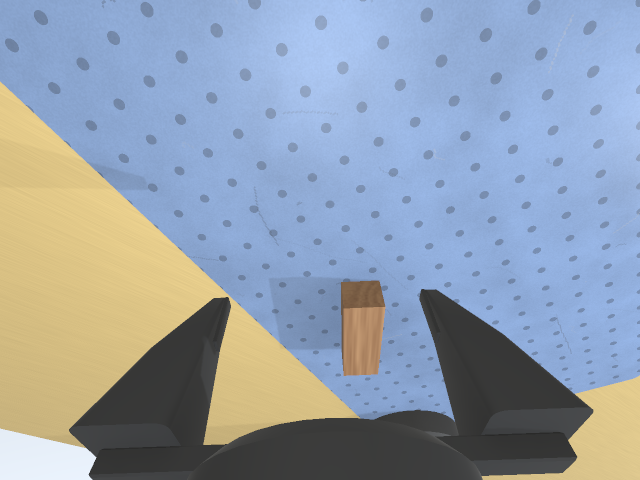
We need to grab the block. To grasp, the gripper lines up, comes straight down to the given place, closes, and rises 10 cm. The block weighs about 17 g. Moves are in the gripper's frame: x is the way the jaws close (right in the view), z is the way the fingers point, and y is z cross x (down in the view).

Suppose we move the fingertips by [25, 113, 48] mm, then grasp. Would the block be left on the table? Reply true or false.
true

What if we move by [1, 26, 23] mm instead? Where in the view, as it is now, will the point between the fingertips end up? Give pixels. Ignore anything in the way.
[327, 301]

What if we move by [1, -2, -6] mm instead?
[327, 306]

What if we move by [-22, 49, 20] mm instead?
[282, 339]

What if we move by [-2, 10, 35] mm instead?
[319, 257]

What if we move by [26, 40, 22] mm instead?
[379, 320]

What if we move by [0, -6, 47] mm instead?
[321, 215]
